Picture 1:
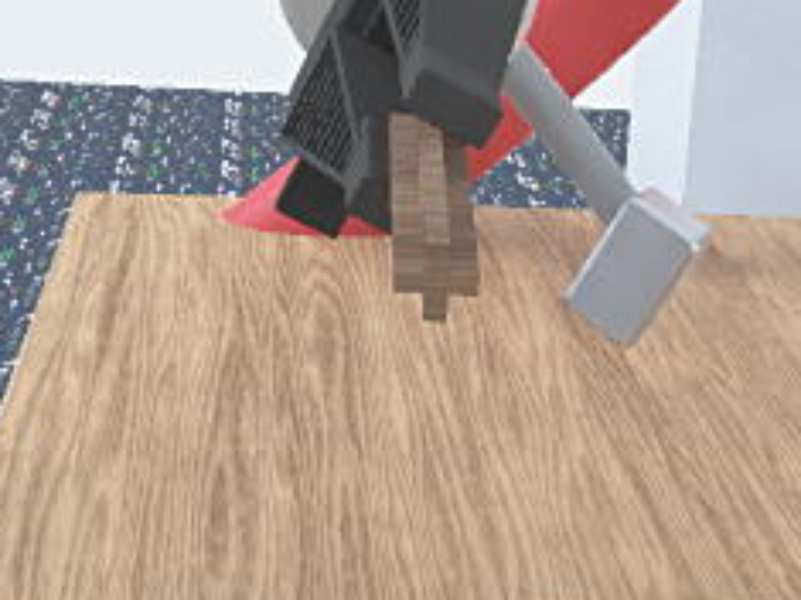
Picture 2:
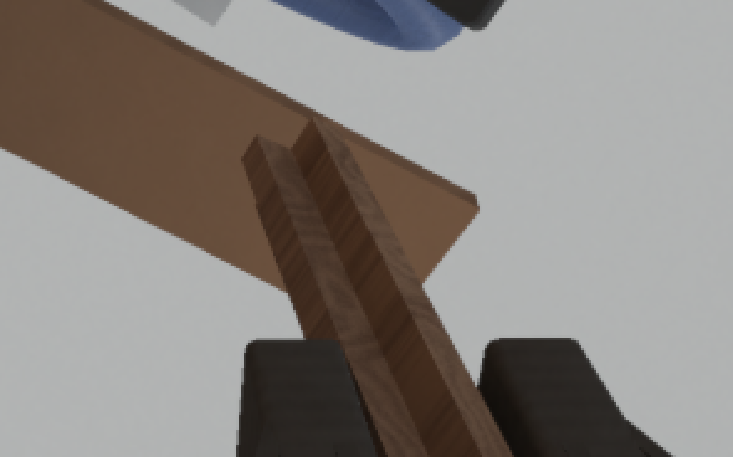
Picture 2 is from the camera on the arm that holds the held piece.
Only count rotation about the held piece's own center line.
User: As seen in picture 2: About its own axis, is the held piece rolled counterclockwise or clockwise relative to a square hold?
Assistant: clockwise
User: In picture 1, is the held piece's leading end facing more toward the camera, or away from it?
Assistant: toward
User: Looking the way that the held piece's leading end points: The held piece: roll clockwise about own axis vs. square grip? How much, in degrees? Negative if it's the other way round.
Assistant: 26
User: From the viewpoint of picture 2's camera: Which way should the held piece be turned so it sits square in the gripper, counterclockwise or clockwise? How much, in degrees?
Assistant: counterclockwise, 26°
